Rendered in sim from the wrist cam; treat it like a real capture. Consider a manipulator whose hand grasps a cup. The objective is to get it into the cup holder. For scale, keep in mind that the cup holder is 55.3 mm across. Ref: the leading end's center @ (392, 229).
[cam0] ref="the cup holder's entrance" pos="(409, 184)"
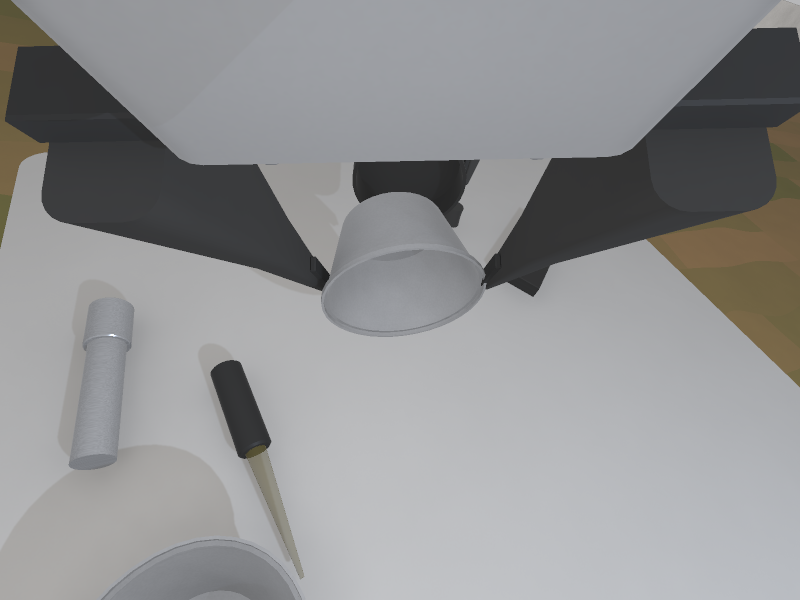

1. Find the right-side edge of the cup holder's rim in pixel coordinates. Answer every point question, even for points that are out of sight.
(462, 183)
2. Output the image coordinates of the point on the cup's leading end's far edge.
(393, 260)
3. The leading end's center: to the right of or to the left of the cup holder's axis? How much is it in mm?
Left, 8.3 mm
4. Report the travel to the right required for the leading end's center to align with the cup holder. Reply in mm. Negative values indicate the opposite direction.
8.3
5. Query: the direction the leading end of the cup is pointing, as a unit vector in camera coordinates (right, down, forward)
[-0.14, -0.85, 0.51]
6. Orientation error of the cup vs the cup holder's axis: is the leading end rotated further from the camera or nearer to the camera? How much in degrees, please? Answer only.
Nearer, 5.7°
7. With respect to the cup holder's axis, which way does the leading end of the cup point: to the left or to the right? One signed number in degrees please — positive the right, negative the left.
-7.9
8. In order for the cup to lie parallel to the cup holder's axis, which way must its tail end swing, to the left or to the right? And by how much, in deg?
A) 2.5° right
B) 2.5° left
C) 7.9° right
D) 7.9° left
D
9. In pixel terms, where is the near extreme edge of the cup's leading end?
(392, 192)
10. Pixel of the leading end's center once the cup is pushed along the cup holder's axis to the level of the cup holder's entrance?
(393, 184)
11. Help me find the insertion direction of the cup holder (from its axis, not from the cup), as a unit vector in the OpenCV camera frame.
[0.00, -0.81, 0.59]
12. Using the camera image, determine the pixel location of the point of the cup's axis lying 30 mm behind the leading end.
(401, 282)
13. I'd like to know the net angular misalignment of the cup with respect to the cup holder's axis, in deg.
9.7°
